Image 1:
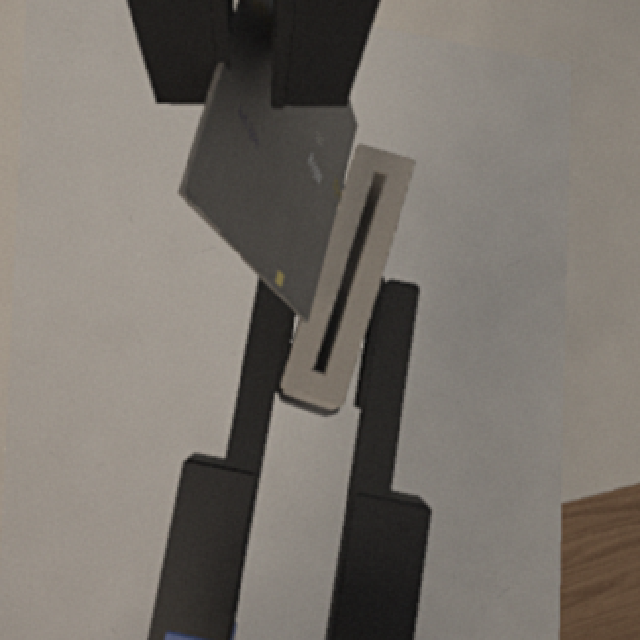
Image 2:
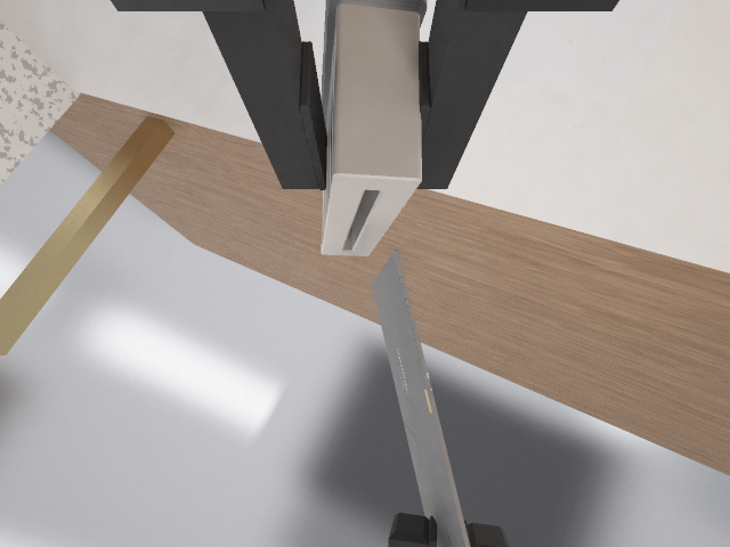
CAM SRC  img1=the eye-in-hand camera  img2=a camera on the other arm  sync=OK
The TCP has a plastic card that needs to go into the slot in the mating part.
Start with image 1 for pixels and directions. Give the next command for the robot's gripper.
Swing the plastic card's back end 13° right and 4° down in the image, pivoting on its tip. Turn it 3° clockwise, as seen from its back end. Shift the plastic card 5.2 mm right and 10.4 mm down in the image. Then guide it straight in.
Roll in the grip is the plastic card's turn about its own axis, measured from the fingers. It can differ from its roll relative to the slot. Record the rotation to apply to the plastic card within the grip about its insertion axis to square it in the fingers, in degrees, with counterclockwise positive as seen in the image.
+15°
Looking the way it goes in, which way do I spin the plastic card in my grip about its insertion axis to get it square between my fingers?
Counterclockwise
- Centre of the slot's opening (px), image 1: x=350, y=268
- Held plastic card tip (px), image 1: x=332, y=221
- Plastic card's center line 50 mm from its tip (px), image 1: x=289, y=132
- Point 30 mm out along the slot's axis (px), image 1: x=362, y=239
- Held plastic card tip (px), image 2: x=381, y=270
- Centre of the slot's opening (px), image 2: x=356, y=229
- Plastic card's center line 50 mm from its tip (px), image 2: x=424, y=450
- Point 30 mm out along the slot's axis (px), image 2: x=355, y=343
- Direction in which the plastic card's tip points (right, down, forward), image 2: [-0.22, -0.97, 0.14]
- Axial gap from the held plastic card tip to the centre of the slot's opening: 9.4 mm
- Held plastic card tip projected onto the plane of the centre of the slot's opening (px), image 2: x=381, y=237
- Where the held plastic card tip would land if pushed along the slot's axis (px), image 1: x=330, y=231
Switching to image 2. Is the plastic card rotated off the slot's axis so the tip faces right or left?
Left
